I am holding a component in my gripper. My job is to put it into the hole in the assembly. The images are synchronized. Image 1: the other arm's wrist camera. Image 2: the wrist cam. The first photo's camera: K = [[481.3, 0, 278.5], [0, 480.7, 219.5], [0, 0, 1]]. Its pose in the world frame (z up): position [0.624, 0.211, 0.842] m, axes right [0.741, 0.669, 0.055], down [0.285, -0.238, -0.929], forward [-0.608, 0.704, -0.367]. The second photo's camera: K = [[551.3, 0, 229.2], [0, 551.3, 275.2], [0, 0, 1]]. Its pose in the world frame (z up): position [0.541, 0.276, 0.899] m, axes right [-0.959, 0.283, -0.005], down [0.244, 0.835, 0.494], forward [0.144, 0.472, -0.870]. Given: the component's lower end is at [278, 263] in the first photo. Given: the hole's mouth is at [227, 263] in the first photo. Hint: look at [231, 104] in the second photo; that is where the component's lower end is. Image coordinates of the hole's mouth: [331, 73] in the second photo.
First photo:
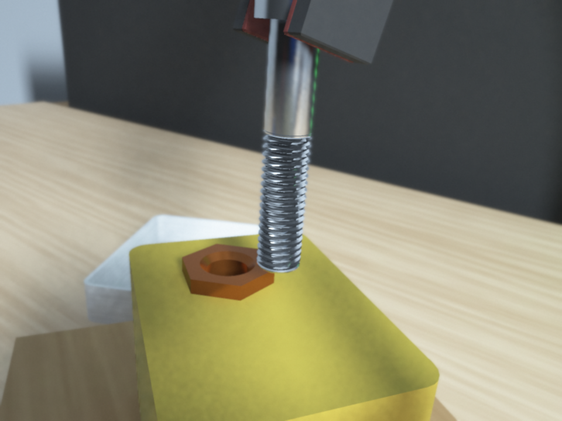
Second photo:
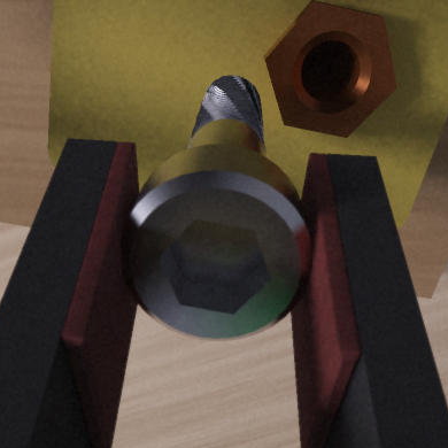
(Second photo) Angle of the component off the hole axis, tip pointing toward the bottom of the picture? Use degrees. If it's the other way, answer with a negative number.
0
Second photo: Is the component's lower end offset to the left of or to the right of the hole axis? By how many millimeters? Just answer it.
21.4 mm left
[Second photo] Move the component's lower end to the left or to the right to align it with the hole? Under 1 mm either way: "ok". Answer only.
Right
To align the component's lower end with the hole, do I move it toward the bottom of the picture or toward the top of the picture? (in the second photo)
Up
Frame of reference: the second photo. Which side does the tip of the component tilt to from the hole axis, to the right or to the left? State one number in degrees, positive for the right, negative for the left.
1
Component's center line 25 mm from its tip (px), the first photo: [284, 175]
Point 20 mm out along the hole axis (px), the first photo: [228, 201]
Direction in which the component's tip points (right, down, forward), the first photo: [-0.07, 0.92, 0.38]
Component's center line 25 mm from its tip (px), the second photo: [228, 137]
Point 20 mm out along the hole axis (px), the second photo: [348, 92]
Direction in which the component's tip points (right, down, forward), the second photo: [0.03, -0.49, 0.87]
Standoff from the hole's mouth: 8.6 mm
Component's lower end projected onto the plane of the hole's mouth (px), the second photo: [231, 95]
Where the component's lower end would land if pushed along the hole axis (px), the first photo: [276, 291]
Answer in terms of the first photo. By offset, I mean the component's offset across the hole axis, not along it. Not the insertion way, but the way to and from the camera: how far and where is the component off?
16.4 mm too close to the camera
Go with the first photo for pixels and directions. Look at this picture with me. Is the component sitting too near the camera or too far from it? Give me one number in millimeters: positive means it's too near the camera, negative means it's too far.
+16.4 mm
